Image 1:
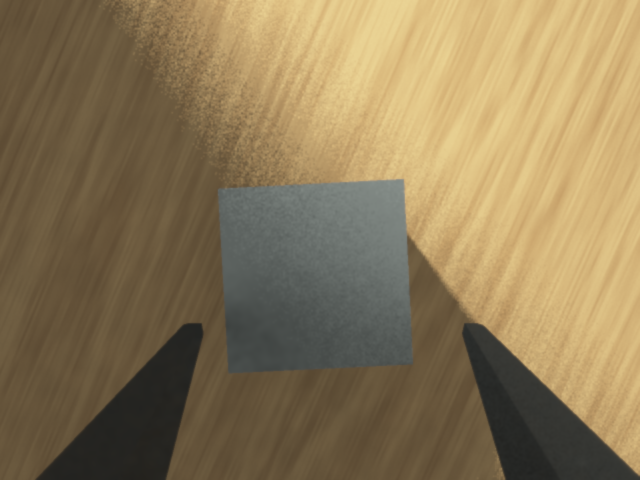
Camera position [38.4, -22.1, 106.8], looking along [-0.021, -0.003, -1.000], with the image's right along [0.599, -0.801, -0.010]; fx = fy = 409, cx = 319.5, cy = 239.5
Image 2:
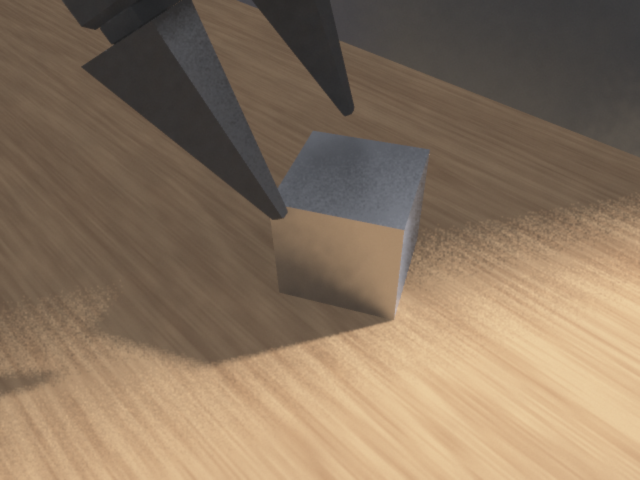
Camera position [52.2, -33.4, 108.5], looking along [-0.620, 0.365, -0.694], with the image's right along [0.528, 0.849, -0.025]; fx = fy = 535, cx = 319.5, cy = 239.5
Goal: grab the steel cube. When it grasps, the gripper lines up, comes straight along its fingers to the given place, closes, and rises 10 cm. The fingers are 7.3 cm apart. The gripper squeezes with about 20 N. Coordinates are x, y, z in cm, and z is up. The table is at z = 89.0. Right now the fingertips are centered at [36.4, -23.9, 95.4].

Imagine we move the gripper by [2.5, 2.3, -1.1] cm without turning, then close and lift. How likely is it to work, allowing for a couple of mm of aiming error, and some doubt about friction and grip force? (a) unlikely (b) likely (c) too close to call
c

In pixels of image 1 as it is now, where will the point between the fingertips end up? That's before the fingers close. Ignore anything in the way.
[320, 210]

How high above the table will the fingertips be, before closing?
5.3 cm
